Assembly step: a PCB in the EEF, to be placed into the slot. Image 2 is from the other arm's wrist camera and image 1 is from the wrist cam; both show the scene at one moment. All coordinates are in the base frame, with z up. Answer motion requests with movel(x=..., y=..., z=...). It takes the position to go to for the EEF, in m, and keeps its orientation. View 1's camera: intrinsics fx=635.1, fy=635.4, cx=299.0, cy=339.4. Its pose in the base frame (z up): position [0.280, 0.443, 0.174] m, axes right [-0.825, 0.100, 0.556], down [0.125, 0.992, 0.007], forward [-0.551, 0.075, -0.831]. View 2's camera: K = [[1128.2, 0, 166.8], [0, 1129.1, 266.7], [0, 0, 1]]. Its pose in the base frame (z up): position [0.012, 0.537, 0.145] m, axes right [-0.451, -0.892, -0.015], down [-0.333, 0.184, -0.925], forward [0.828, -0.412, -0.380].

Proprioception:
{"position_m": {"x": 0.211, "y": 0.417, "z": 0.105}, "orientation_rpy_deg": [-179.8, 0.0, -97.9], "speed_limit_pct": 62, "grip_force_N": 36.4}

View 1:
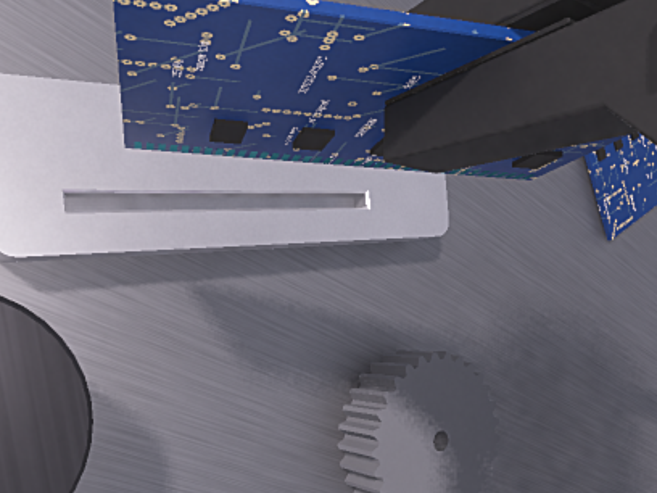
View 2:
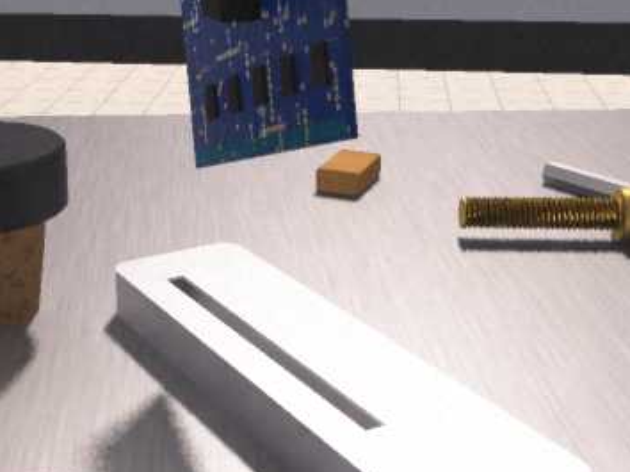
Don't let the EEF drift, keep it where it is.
movel(x=0.211, y=0.417, z=0.105)
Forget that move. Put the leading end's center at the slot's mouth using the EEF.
movel(x=0.211, y=0.417, z=0.063)
